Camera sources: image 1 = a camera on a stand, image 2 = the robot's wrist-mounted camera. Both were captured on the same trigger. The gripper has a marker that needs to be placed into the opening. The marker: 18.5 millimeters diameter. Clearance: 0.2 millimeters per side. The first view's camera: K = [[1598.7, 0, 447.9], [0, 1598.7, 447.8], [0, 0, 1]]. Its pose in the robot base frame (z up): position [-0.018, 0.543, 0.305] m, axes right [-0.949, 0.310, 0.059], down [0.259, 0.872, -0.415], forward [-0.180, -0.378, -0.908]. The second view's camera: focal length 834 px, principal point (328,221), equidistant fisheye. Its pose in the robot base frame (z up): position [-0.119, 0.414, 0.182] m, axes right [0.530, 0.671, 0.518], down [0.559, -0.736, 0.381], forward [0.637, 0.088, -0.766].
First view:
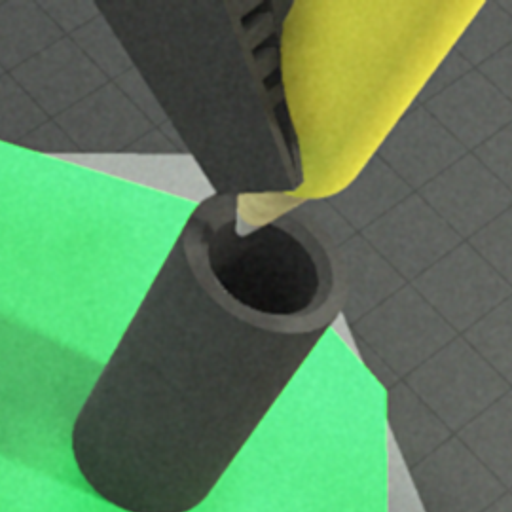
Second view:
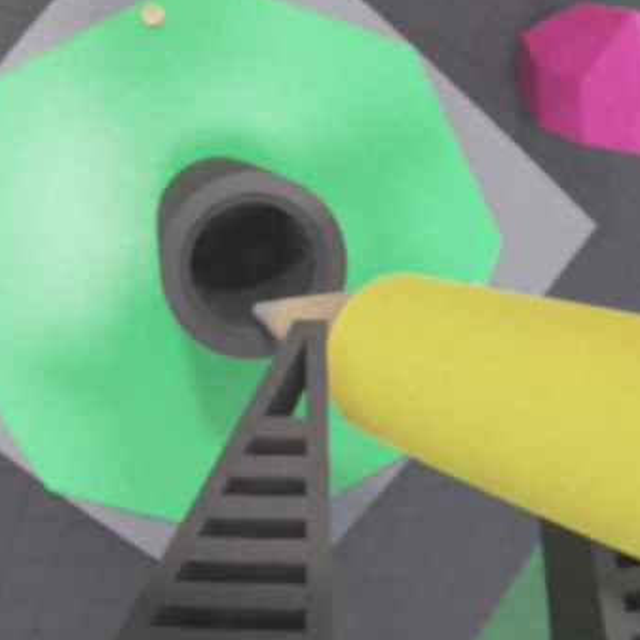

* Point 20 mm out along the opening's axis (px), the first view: (319,179)
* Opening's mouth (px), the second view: (254,267)
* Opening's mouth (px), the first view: (268,259)
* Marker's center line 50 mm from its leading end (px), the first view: (334,83)
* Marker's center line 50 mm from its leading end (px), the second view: (492,386)
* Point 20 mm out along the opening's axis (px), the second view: (275,295)
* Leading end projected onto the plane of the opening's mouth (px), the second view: (257,306)
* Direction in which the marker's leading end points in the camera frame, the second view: [-0.51, -0.06, 0.86]
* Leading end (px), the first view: (242,230)
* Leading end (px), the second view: (259,309)
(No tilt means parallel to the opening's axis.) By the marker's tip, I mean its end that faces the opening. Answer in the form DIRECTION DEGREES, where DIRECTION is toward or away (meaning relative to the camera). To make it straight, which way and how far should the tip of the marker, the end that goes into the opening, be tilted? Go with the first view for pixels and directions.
toward 19
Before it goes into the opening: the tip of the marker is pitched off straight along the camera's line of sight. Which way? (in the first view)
Away from the lens
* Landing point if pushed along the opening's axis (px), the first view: (237,238)
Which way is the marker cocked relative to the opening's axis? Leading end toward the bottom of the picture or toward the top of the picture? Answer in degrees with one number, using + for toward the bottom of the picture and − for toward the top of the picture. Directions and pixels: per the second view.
2
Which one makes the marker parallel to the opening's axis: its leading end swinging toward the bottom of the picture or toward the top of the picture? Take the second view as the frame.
Up
